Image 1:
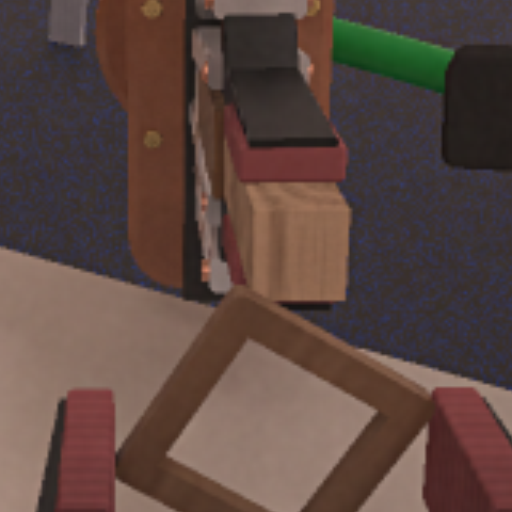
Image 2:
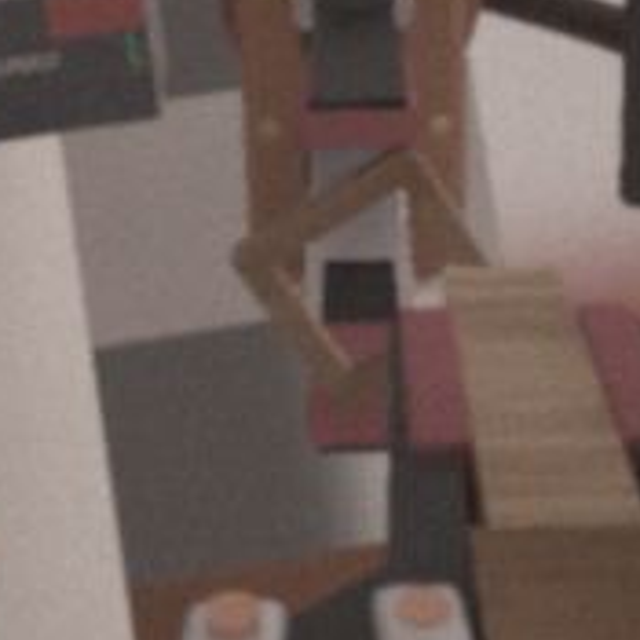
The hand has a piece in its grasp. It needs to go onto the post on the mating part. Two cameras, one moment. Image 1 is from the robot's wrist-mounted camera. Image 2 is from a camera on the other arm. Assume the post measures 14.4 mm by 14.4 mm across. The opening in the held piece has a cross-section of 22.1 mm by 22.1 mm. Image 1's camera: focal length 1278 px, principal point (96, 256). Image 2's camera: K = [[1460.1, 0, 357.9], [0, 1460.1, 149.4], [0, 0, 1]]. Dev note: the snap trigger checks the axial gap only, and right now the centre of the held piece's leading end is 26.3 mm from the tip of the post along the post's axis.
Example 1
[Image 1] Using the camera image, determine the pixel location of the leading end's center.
(269, 426)
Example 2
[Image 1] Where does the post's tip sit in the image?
(300, 255)
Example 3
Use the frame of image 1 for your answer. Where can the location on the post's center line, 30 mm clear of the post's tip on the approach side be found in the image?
(330, 332)
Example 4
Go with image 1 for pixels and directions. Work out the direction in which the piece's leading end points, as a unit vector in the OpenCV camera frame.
[0.02, -0.37, 0.93]
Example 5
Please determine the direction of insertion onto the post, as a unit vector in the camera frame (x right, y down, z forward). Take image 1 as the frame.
[0.02, -0.33, 0.94]
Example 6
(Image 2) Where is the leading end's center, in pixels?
(376, 286)
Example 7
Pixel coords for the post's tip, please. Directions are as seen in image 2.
(500, 318)
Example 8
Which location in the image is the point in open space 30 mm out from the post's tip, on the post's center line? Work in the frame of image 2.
(479, 230)
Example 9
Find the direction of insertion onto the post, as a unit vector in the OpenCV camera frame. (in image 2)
[0.01, 0.32, -0.95]
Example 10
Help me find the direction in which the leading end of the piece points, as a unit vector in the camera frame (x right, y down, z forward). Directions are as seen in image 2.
[0.05, 0.32, -0.94]
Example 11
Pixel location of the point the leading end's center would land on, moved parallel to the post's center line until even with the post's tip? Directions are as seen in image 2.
(381, 369)
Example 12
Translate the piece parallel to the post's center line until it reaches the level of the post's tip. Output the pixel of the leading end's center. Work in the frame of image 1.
(251, 350)
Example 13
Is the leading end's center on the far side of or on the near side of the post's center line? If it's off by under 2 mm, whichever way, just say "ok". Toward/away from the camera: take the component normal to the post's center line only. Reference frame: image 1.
far side
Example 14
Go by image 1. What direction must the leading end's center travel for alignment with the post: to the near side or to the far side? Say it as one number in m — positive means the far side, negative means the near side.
-0.0127
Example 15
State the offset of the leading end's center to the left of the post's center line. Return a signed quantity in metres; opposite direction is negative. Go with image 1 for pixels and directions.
0.0112
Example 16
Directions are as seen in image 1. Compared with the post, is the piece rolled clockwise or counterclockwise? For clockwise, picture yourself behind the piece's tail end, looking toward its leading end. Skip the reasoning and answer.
clockwise
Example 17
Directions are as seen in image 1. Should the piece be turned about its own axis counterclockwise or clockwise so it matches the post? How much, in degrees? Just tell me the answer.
counterclockwise, 31.6°
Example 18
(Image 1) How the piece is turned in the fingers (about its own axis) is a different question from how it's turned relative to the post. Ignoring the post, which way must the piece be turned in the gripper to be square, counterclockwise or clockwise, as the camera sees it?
It must be turned counterclockwise in the gripper.
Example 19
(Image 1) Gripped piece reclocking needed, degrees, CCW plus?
+31.6°
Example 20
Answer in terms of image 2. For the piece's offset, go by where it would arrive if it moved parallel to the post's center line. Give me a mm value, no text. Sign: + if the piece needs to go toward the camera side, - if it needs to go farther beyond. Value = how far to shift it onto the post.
4.9
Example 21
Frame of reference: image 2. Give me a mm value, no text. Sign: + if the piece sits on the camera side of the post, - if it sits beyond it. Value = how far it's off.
-4.9
